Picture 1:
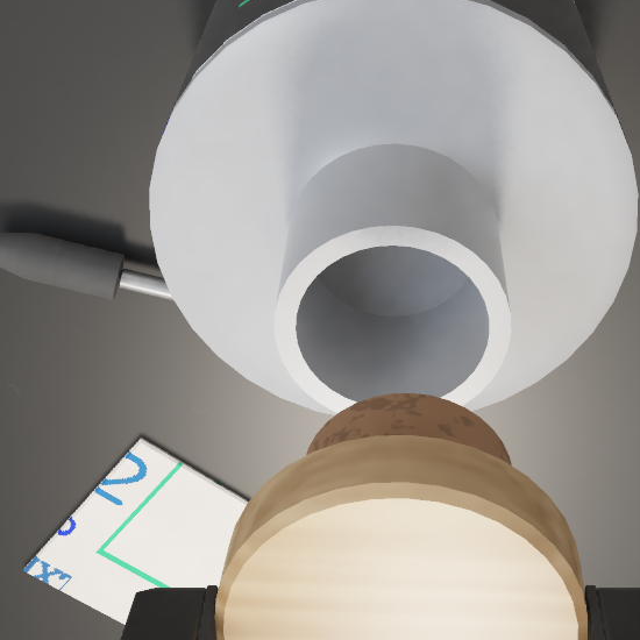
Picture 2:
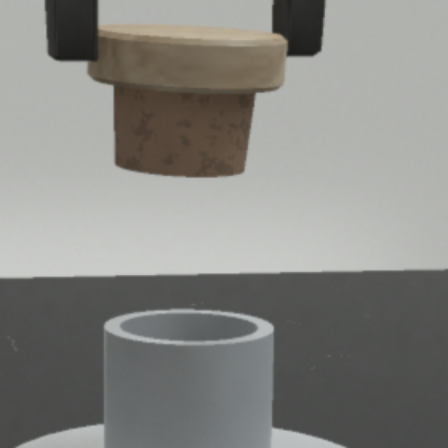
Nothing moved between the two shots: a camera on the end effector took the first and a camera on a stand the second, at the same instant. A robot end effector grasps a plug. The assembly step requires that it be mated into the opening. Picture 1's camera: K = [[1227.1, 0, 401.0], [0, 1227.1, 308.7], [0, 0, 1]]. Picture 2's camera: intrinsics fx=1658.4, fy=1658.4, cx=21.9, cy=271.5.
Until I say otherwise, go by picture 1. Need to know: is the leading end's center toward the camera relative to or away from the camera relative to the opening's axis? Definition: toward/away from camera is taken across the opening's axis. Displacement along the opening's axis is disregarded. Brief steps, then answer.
Picture 1: leading end at x=407, y=481, opening at x=392, y=330
Picture 2: leading end at x=179, y=166, opening at x=188, y=326
Let g be the gap along the axis, d the offset away from picture 1's camera, and s the offset to the right in picture 1
s ≈ 1.9 mm
In picture 1 it looks 16.9 mm out along the axis: 0.55 g + 0.84 d - 0.01 s = 16.9
In picture 2 it looks 29.0 mm out along the axis: 0.98 g + 0.19 d - 0.08 s = 29.0
Solving: g = 29.6 mm, d = 0.8 mm
=> Away

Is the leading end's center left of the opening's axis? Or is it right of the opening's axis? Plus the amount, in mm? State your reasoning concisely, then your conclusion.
Leading end at x=407, y=481, opening at x=392, y=330
Gap along the axis ≈ 29.6 mm
Pushed straight in, it lands at x=406, y=335
Its miss has a component of 14.1 px right
Scale that way ≈ 7.58 px/mm
Offset = 14.1 / 7.58 = 1.9 mm
=> Right, 1.9 mm

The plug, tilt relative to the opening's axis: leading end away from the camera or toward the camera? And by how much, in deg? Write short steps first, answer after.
If it were straight, the plug would be seen about 40° from end-on
It's seen about 37° from end-on
Its rear end leans 40 - 37 = 3° toward the camera, so its leading end points away from the camera
=> Away, 3°

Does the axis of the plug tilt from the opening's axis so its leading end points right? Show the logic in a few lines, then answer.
Leading end at x=407, y=481
20 mm back along its center line: x=401, y=606
If it were straight, that would be at x=408, y=614
The difference has a component of 7.0 px left
At about 10.24 px/mm, that's 7.0 / 10.24 = 0.7 mm
Its rear end leans asin(0.7 / 20) = 2° that way, so its leading end points right
=> Yes
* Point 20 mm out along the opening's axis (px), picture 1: x=391, y=422
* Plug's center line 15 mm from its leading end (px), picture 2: x=184, y=84
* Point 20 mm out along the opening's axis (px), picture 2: x=190, y=219
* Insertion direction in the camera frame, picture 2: [0.01, 0.98, 0.18]
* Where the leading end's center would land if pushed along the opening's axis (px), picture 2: x=177, y=326

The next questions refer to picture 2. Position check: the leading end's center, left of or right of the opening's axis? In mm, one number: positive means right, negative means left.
-2.1
